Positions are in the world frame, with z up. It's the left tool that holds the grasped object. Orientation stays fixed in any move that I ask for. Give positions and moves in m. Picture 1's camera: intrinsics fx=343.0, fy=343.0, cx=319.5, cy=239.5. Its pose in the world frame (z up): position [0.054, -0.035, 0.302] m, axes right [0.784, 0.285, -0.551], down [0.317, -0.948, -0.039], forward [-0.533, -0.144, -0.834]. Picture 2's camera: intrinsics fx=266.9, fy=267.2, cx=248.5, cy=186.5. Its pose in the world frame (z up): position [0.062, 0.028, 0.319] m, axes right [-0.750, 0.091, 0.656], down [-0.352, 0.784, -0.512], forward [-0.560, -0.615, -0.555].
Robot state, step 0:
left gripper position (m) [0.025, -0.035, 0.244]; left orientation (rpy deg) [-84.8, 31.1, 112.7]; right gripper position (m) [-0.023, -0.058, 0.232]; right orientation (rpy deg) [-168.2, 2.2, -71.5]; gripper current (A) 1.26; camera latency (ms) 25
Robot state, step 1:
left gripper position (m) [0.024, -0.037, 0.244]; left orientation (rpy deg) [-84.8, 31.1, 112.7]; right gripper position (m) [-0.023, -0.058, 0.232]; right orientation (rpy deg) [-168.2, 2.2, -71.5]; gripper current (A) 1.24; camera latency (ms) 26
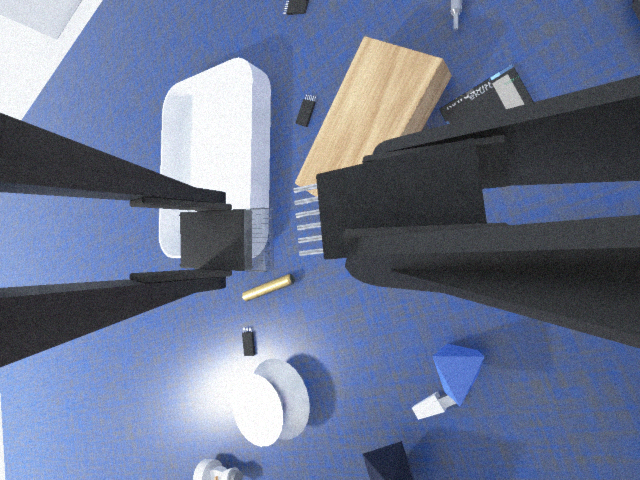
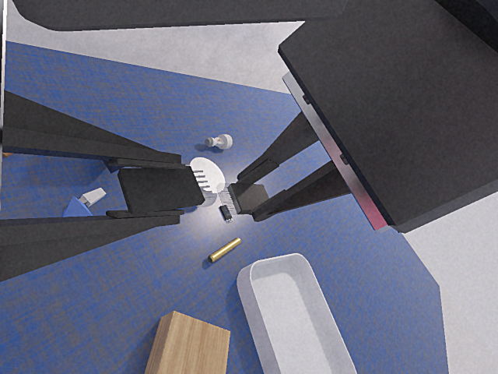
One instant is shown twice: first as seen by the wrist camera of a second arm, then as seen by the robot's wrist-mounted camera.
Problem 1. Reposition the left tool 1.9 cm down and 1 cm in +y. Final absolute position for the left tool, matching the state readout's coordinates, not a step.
[0.024, -0.027, 0.225]
